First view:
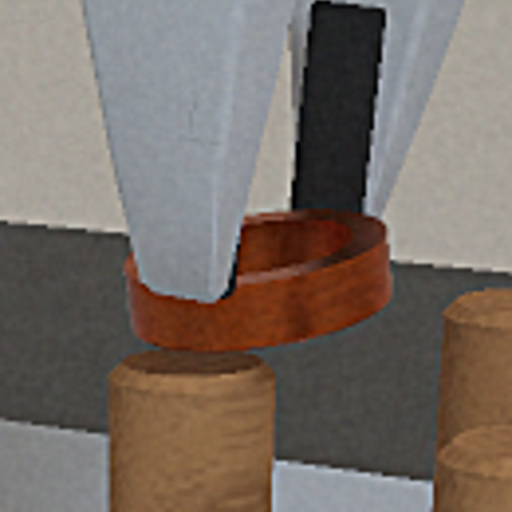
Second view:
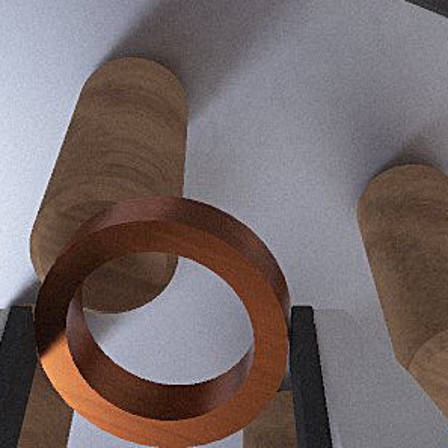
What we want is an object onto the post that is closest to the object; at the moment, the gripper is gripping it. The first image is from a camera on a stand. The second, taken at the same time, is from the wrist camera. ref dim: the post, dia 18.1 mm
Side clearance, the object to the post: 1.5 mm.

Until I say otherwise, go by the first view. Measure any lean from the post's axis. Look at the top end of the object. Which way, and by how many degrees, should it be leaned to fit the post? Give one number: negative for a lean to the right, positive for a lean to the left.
-7°
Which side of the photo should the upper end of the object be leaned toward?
The right.
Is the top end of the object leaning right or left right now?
Left
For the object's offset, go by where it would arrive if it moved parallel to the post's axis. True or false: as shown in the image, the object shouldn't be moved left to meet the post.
False
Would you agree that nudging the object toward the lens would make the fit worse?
No
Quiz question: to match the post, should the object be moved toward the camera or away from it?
Toward it
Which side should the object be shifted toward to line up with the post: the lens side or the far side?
the lens side
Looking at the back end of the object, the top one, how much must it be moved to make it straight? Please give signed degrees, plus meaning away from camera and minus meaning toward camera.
+5°
